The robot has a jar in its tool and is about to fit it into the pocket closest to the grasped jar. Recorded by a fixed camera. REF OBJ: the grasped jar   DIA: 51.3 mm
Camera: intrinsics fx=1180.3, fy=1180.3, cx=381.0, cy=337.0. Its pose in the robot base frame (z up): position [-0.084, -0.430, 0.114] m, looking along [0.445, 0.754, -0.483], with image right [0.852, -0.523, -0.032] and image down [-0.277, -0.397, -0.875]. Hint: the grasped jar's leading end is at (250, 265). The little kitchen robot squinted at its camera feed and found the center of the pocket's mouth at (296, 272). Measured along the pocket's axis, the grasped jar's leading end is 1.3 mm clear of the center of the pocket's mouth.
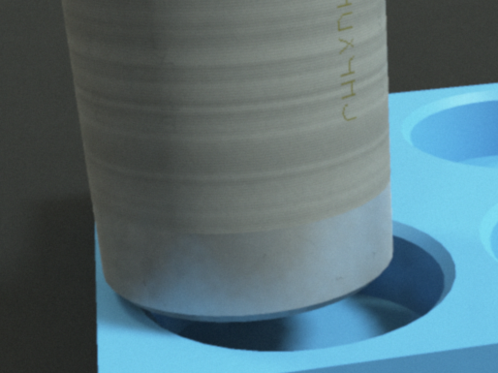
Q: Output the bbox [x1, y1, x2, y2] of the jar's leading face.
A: [116, 218, 381, 321]
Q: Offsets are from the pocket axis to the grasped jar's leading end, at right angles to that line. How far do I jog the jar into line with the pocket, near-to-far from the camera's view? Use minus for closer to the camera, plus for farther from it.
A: -2.1 mm
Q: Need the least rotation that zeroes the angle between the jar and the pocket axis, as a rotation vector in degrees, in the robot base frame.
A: [2, -1, 0]
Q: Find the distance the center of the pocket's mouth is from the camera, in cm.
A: 21.2 cm
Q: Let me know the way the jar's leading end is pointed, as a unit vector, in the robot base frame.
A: [-0.02, -0.04, -1.00]
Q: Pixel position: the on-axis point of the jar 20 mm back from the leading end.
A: (240, 157)
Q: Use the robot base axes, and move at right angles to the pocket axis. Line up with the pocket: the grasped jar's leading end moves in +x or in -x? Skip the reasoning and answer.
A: +x
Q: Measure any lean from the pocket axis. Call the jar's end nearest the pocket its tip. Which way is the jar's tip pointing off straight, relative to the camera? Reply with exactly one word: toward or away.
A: toward
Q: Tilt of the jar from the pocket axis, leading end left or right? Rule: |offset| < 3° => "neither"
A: neither
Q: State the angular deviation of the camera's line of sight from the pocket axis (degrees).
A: 64°
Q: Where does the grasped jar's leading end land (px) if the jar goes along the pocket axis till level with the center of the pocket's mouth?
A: (250, 271)
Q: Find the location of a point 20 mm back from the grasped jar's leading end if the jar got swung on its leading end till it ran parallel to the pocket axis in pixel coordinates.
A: (240, 159)
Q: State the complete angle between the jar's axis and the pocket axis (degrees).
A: 3°
